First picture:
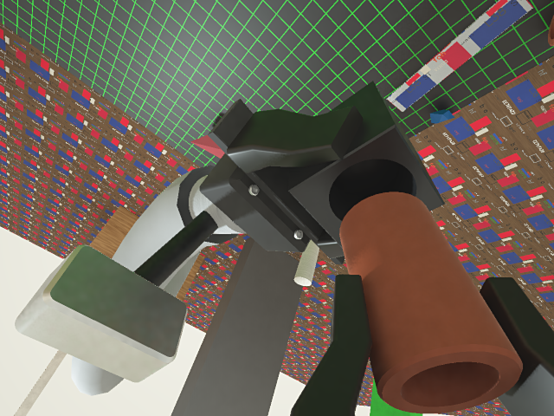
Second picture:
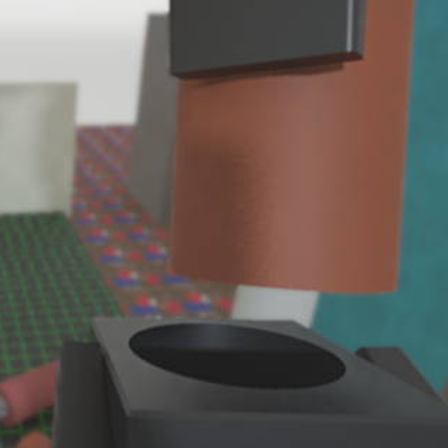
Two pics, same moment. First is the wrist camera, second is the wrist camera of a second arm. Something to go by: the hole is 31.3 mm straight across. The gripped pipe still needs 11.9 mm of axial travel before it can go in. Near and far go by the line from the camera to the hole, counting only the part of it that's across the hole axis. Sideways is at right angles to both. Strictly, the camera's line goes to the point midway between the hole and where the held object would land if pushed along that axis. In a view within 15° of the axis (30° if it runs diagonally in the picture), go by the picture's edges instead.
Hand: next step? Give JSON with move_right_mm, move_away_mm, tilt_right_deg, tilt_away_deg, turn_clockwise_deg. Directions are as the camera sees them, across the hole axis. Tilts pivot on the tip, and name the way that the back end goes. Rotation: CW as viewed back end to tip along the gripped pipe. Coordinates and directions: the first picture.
{"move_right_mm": -1.1, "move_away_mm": -5.8, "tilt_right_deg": -5, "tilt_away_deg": -1, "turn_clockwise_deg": 0}
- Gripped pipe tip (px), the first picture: (384, 228)
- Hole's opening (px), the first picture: (371, 196)
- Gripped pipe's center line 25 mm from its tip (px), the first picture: (407, 285)
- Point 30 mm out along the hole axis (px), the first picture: (388, 256)
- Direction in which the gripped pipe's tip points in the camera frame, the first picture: [-0.02, -0.61, 0.79]
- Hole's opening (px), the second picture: (229, 350)
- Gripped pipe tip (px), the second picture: (273, 277)
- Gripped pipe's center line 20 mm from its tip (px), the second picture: (279, 147)
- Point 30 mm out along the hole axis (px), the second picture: (237, 159)
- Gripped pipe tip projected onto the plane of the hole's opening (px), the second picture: (269, 352)
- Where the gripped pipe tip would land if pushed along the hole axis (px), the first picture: (378, 207)
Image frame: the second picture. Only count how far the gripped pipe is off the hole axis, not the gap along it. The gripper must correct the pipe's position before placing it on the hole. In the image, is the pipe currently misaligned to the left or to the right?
To the right
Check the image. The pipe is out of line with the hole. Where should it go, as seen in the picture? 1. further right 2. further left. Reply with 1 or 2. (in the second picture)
2
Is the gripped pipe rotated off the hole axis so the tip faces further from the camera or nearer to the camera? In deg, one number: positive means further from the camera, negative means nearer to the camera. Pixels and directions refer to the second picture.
-5
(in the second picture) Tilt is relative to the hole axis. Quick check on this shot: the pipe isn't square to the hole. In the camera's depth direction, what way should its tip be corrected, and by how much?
Away from the camera, 5°
